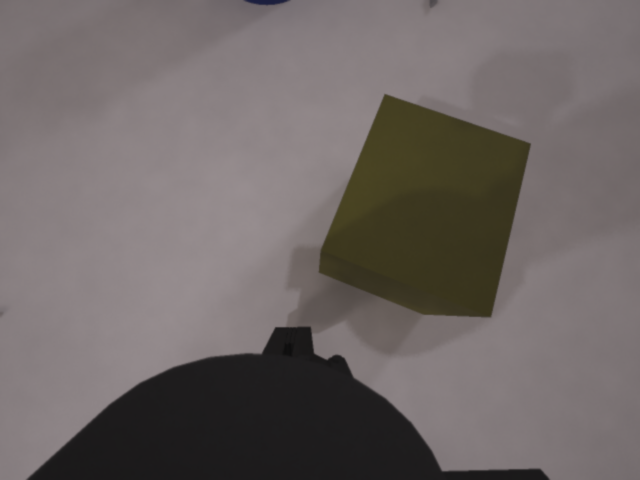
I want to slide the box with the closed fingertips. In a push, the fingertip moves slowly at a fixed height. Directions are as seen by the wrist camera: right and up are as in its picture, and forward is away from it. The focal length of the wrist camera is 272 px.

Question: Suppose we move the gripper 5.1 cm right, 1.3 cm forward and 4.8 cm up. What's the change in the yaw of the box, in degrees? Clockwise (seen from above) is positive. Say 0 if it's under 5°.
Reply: 0

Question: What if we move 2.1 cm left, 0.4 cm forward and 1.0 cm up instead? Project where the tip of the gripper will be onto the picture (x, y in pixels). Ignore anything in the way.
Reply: (258, 315)

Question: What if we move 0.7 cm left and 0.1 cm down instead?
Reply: (281, 337)
